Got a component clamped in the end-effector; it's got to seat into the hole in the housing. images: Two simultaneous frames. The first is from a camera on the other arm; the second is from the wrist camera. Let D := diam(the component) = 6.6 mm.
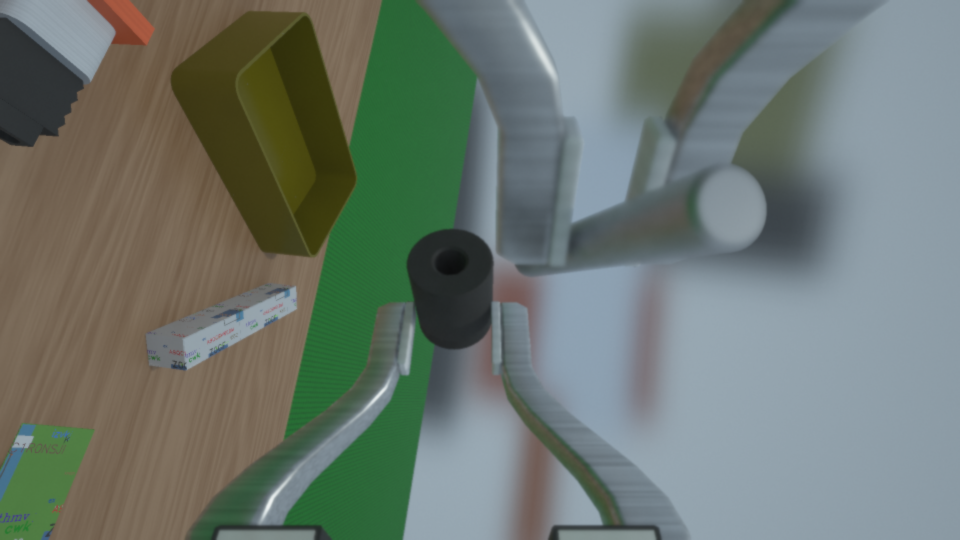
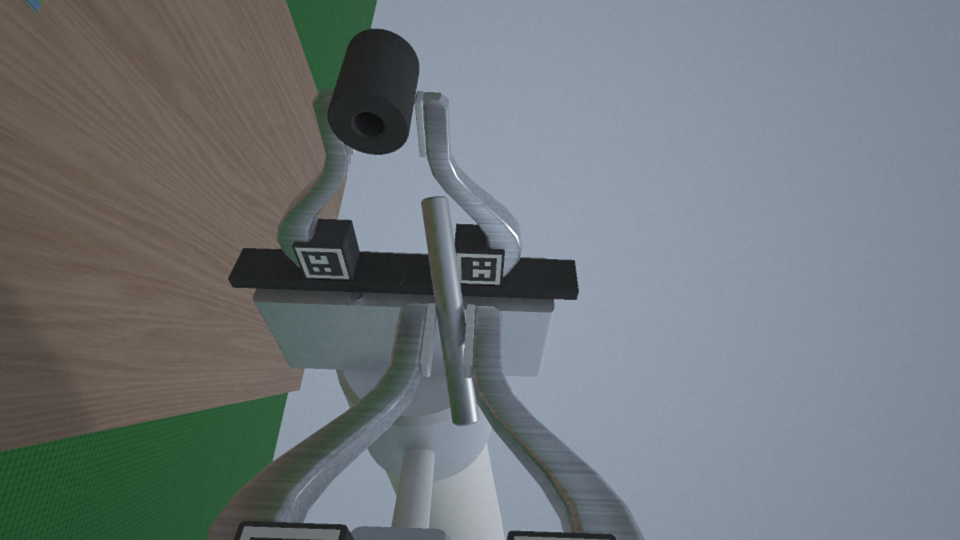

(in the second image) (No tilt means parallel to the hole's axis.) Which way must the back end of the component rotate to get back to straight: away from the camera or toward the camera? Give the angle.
Toward the camera, 30°
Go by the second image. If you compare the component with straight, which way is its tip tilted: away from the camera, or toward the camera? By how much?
Toward the camera, 30 degrees
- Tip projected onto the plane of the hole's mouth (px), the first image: (525, 297)
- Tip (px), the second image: (434, 198)
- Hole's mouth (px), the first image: (450, 260)
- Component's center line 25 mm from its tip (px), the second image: (448, 301)
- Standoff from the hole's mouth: 13.3 mm
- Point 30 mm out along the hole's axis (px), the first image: (439, 153)
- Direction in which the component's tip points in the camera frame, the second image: [-0.14, -0.99, -0.01]
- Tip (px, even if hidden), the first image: (530, 259)
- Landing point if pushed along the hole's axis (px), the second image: (438, 158)
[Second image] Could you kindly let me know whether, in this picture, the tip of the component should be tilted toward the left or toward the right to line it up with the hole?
The tip should be tilted toward the right.
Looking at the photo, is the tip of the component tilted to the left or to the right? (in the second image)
To the left.
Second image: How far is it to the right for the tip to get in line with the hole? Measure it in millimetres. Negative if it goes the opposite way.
-17.9
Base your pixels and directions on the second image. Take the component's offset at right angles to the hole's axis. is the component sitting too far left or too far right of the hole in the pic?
too far right
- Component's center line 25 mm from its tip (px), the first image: (581, 245)
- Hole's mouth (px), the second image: (368, 125)
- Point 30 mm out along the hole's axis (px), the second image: (345, 225)
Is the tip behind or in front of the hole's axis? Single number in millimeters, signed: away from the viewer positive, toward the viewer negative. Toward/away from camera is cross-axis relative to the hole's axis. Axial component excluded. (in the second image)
5.4
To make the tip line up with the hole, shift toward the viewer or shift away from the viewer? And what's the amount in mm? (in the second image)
Toward, 5.4 mm
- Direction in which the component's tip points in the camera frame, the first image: [-0.18, 0.04, 0.98]
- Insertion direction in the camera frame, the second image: [0.03, -0.85, 0.53]
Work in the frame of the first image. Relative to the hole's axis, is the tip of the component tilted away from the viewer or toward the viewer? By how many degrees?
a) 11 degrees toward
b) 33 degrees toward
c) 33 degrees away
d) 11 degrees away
c
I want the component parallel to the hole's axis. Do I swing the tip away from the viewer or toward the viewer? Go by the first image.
Toward
